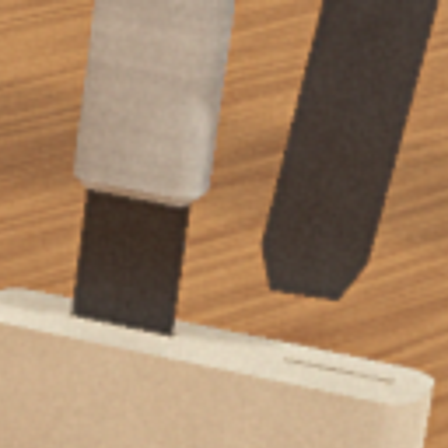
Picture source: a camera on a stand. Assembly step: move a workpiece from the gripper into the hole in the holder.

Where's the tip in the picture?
x=303, y=295

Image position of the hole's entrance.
x=338, y=370

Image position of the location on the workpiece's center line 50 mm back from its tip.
x=373, y=28

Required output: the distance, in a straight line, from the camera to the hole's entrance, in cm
67.7 cm

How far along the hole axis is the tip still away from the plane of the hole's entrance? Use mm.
11.4 mm

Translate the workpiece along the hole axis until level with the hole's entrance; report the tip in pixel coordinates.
x=294, y=357

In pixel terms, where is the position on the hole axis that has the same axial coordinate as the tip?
x=348, y=309

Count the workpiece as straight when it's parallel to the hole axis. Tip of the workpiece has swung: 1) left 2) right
1

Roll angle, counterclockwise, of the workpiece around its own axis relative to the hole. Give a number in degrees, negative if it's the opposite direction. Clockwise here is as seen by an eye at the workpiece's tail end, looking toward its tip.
22

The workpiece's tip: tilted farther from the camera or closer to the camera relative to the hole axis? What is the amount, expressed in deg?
farther, 6°

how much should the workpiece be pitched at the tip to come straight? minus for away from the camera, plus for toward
+6°

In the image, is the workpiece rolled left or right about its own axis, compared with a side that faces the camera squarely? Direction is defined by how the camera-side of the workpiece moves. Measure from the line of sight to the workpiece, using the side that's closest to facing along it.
right

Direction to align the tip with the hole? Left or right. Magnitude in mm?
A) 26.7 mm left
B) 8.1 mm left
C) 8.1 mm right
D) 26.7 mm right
C
